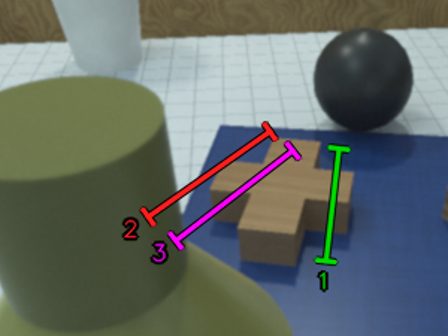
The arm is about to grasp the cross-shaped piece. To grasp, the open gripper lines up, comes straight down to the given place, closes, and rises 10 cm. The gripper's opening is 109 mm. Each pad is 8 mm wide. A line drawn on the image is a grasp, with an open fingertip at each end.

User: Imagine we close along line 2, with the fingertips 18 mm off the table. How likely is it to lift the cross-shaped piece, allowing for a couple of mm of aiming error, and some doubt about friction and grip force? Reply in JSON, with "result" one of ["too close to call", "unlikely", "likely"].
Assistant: {"result": "unlikely"}
